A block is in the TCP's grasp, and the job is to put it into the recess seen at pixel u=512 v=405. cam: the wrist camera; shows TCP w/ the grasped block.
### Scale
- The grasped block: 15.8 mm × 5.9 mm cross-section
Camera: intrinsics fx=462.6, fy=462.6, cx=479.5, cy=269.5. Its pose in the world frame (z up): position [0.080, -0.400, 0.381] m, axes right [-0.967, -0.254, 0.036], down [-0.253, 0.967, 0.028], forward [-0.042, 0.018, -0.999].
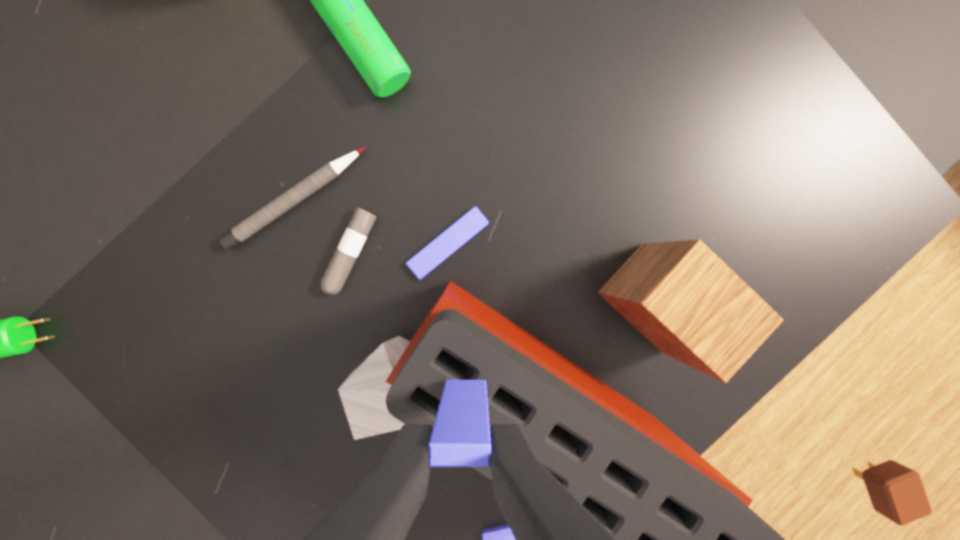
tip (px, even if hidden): (465, 386)
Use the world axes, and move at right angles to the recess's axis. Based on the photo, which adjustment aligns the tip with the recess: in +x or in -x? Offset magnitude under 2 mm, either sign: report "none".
-x
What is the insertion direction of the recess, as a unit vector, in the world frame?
[0.00, 0.00, -1.00]
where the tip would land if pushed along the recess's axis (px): (465, 385)
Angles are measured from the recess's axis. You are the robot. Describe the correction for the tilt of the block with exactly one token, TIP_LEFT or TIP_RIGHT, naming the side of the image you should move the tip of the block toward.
TIP_LEFT
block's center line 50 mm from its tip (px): (461, 432)
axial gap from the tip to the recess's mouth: 1 mm
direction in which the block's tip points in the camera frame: [-0.01, -0.01, 1.00]
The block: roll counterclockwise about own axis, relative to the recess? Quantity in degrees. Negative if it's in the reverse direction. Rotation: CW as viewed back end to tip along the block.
33
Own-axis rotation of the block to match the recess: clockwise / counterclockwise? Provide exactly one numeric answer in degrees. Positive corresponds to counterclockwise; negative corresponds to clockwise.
-33
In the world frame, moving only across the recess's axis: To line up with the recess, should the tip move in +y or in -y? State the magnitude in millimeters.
+y, 3 mm
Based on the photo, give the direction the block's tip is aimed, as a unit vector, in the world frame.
[-0.03, 0.01, -1.00]
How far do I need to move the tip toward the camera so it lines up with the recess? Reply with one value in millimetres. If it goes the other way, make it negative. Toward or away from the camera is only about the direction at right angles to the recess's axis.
-11
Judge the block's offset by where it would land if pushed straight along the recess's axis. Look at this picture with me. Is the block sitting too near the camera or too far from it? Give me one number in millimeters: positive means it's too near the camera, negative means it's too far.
+11 mm
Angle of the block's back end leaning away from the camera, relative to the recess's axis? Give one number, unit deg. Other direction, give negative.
-1
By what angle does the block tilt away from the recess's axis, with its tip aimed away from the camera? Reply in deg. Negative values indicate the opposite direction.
1
